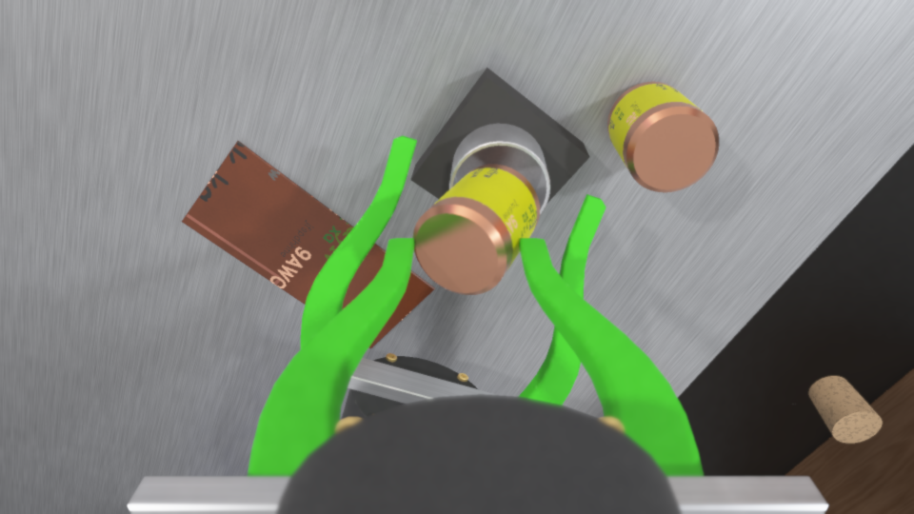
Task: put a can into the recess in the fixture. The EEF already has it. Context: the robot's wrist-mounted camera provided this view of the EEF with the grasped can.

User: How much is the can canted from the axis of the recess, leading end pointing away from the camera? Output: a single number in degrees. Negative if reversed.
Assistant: +2
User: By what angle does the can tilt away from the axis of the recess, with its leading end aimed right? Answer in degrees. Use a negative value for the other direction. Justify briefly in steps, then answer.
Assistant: Leading end at (499, 203)
30 mm back along its center line: (467, 240)
If it were straight, that would be at (501, 244)
The difference has a component of 33.3 px left
At about 3.15 px/mm, that's 33.3 / 3.15 = 10.6 mm
Its rear end leans asin(10.6 / 30) = 21° that way, so its leading end points right
Answer: +21
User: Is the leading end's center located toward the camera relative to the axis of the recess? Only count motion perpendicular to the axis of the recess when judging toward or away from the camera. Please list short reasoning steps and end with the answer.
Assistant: Leading end at (499, 203), recess at (499, 190)
Gap along the axis ≈ 5.0 mm
Pushed straight in, it lands at (499, 198)
Its miss has a component of 7.5 px away from the camera
Scale that way ≈ 2.48 px/mm
Offset = 7.5 / 2.48 = 3.0 mm
Answer: no
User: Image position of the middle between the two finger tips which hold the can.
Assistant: (466, 241)
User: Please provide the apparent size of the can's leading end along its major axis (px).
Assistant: 75 px
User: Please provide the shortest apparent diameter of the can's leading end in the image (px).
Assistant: 65 px
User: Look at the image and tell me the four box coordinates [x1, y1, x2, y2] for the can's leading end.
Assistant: [464, 168, 535, 237]
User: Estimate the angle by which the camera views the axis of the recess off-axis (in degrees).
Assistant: 24 deg
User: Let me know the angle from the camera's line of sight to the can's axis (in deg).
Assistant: 31 deg
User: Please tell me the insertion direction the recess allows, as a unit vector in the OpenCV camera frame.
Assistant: [0.05, -0.51, 0.86]
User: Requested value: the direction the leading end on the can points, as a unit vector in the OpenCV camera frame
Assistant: [0.40, -0.47, 0.79]
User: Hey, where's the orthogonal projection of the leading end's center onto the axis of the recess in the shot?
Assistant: (499, 196)
